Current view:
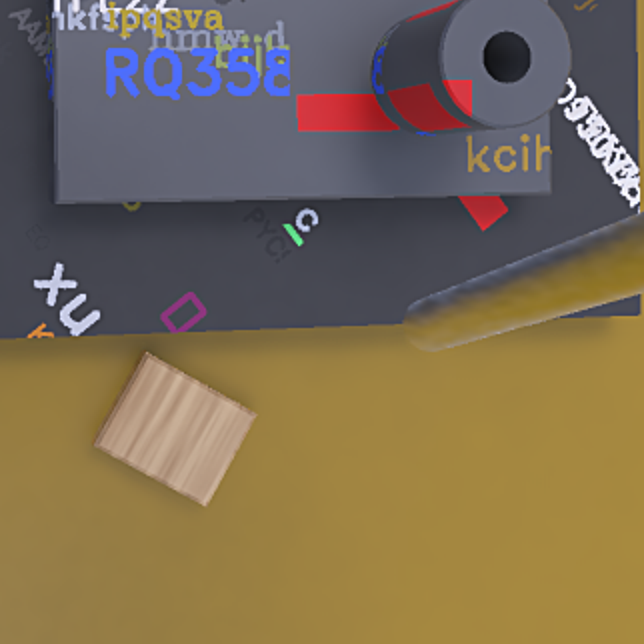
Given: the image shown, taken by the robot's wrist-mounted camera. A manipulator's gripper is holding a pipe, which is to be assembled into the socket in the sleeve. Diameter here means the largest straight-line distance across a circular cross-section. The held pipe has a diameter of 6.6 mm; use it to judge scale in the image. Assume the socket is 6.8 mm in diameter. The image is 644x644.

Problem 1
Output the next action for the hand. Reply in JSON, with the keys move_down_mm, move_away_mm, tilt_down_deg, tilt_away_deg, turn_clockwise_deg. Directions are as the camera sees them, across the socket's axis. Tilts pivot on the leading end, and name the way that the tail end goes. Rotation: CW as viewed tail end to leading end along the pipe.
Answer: {"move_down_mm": -33.8, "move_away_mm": 13.6, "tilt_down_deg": 13, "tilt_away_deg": 0, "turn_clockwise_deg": 0}
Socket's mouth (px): x=507, y=57
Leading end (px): x=428, y=325
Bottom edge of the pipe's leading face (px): x=431, y=351
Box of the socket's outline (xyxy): [482, 31, 531, 83]
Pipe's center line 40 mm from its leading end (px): x=593, y=269
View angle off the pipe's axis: 23°
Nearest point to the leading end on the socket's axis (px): x=532, y=51
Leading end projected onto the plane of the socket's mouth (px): x=407, y=319
